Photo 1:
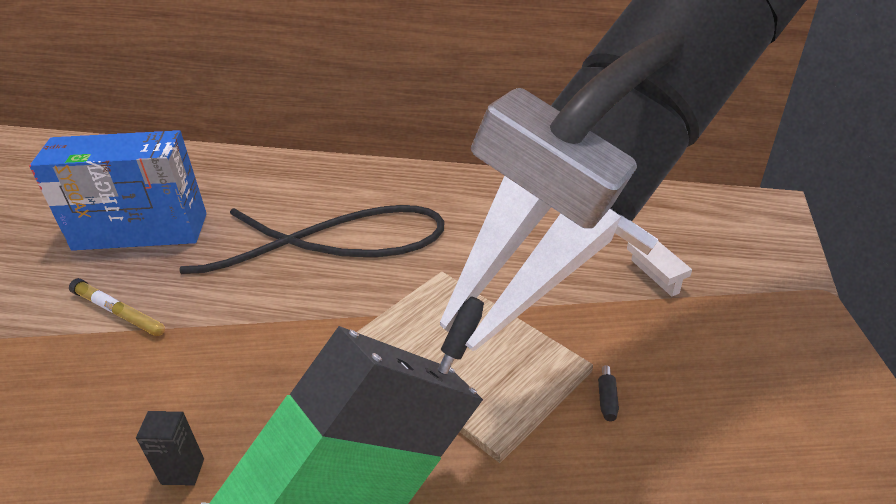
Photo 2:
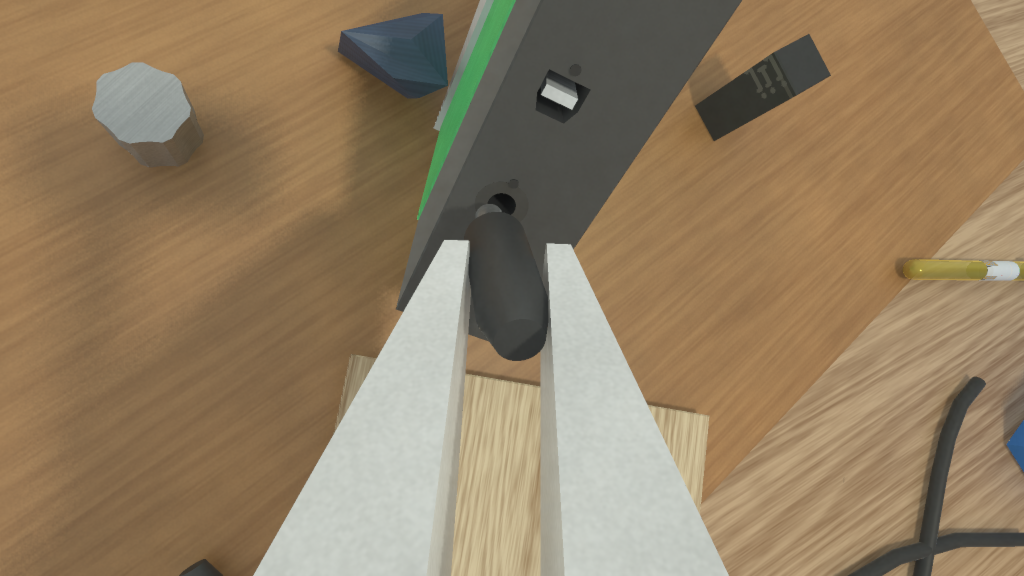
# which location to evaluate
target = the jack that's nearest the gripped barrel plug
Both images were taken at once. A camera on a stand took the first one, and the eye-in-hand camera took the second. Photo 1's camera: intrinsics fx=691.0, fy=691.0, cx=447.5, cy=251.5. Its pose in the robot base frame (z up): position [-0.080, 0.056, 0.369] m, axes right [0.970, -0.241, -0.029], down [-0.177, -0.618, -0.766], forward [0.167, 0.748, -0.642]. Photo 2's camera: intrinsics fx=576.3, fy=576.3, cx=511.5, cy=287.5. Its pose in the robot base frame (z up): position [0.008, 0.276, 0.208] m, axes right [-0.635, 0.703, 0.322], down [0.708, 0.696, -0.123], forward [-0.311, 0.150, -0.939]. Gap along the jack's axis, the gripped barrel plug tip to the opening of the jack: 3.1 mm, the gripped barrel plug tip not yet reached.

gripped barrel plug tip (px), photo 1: x=441, y=372
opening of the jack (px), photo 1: x=434, y=374
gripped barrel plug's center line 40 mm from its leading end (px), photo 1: x=475, y=302
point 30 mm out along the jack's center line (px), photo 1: x=468, y=326
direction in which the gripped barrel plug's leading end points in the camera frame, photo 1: [-0.43, 0.89, 0.14]
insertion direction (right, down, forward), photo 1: [-0.59, 0.81, 0.05]
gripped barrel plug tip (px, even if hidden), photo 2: x=488, y=214
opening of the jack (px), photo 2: x=501, y=205
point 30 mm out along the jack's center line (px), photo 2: x=496, y=301
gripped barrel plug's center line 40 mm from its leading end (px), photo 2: x=518, y=334
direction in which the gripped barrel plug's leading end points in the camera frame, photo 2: [-0.14, -0.54, 0.83]
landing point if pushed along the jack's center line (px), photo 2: x=489, y=206
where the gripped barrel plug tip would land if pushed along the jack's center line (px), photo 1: x=438, y=377
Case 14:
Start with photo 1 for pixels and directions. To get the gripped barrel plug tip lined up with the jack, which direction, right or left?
left
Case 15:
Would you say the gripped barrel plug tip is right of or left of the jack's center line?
right
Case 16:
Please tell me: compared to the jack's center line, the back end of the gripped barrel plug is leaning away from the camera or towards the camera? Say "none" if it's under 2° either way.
towards
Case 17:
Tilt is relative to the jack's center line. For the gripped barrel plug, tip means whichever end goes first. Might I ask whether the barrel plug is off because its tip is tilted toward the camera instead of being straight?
No
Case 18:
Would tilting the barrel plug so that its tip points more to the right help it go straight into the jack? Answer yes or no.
no
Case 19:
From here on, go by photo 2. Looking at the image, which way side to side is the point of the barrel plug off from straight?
Left
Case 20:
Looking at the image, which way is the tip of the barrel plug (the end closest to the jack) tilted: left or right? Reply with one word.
left
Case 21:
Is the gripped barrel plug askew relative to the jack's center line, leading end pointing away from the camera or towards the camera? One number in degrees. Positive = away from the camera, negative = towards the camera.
8
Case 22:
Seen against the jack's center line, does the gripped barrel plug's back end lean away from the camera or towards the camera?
towards
